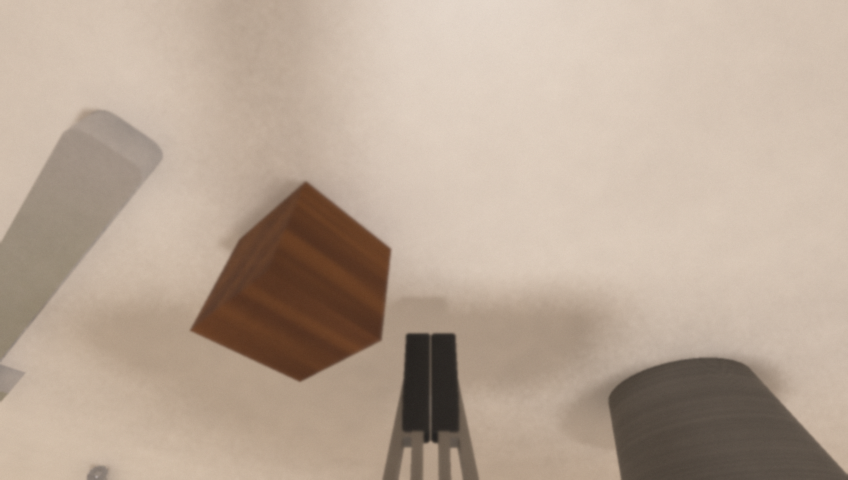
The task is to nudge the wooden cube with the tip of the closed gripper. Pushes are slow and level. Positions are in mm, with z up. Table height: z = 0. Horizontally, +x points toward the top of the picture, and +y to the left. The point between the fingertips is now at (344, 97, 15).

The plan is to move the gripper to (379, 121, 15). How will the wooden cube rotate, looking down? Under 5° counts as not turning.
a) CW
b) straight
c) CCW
c

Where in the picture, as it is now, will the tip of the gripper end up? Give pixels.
(337, 259)

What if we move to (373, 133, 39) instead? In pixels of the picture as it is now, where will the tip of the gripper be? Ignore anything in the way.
(265, 358)

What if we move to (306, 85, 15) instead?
(461, 396)

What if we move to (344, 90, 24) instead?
(456, 367)

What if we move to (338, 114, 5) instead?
(380, 320)
